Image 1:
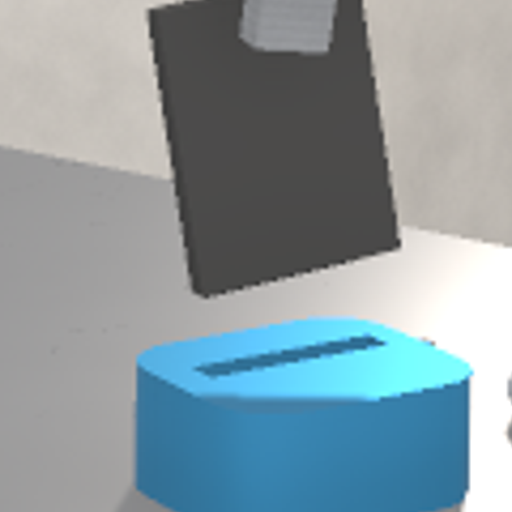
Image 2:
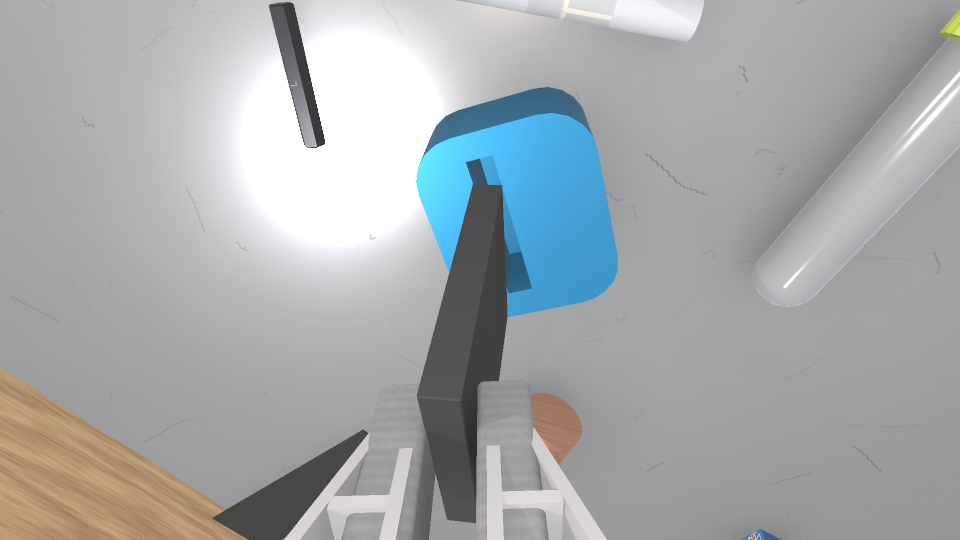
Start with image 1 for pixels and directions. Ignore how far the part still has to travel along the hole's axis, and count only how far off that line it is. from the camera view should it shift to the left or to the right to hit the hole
to the left
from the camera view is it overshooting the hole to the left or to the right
to the right
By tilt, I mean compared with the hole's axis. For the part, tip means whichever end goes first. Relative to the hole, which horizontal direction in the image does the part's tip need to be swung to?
Left
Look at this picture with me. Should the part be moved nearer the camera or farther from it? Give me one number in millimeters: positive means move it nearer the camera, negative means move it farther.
+2.1 mm
